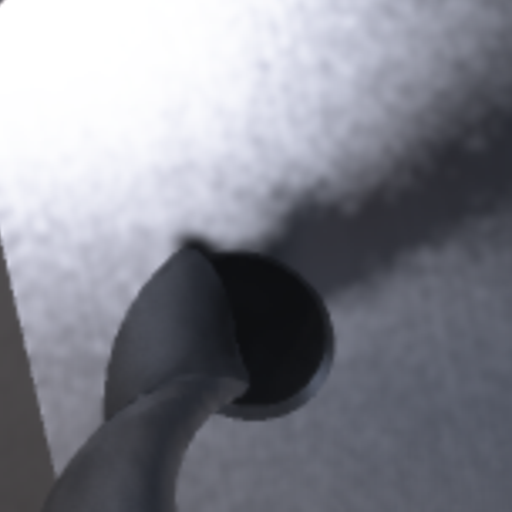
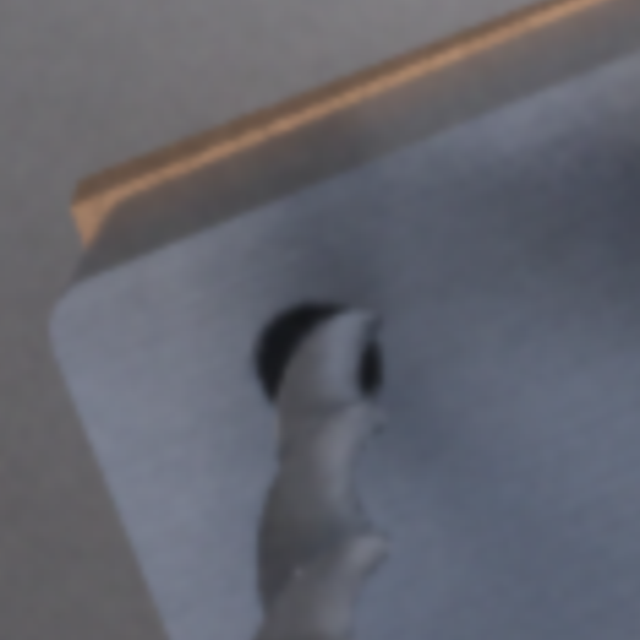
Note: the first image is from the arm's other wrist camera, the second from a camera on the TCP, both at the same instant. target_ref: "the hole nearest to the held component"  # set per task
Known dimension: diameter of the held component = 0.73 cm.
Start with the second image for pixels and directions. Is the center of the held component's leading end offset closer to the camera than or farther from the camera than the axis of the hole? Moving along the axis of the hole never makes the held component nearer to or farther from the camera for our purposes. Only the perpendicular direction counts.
Closer

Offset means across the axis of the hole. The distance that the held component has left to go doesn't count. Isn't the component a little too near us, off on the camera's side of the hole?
Yes

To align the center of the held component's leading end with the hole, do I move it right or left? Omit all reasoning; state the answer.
Left

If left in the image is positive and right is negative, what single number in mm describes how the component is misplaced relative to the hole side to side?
-1.4 mm

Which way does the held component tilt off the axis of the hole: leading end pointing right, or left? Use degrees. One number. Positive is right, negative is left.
+1

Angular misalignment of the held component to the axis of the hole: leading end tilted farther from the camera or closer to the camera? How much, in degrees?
1° closer

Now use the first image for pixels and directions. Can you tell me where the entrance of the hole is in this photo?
(243, 336)

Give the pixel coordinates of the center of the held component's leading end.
(201, 309)

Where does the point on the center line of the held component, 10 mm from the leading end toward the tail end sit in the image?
(168, 399)

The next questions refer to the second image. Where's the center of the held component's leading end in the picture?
(336, 339)

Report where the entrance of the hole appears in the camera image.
(316, 367)

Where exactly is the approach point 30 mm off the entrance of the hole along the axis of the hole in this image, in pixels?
(310, 544)

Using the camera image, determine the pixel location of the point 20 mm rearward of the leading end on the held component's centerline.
(330, 446)

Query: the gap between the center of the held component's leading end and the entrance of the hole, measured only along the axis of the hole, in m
0.0012

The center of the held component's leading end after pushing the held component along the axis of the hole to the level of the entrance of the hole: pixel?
(336, 334)

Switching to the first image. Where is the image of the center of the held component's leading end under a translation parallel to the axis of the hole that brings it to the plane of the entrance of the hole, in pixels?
(204, 300)
